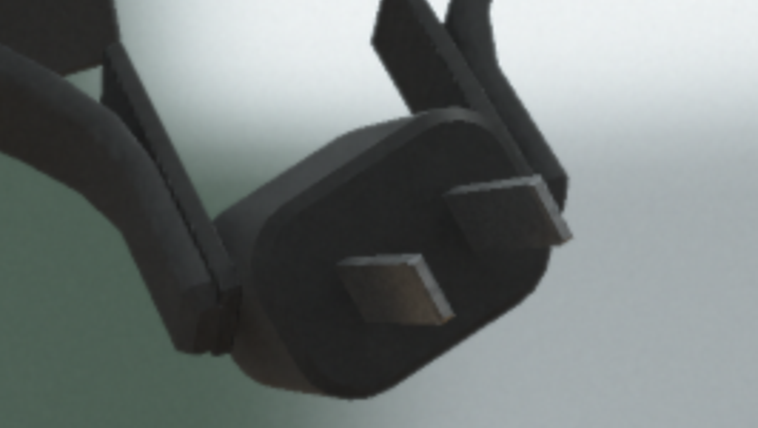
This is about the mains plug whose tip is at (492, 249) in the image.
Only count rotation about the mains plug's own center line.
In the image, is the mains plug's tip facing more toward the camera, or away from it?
toward
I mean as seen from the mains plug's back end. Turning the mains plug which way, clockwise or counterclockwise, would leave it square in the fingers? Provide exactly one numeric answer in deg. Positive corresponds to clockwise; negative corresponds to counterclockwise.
-16
